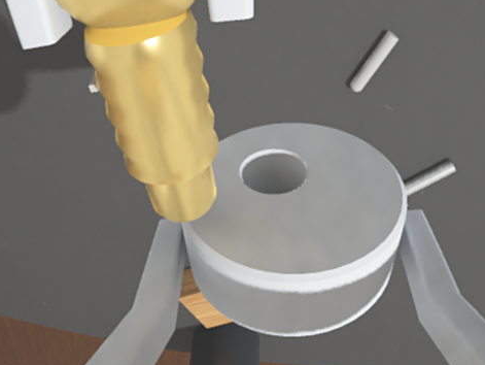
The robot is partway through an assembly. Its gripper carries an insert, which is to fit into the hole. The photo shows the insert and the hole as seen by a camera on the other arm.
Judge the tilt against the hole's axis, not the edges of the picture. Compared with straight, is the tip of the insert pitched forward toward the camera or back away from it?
The tip is pitched back away from the camera.
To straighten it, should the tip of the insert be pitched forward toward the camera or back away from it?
The tip should be pitched forward toward the camera.
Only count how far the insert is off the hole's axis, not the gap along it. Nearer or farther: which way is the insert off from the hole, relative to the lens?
Nearer
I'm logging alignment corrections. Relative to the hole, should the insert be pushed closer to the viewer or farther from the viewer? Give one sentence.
It should be pushed farther from the viewer.
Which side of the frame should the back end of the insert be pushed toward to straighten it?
Right
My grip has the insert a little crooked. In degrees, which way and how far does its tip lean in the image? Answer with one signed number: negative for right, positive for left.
-3°
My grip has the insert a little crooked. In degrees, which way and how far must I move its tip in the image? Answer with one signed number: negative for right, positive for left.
3°
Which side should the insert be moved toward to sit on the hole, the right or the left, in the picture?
right
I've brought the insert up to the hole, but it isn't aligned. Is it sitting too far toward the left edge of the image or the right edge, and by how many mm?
The left edge, 22 mm
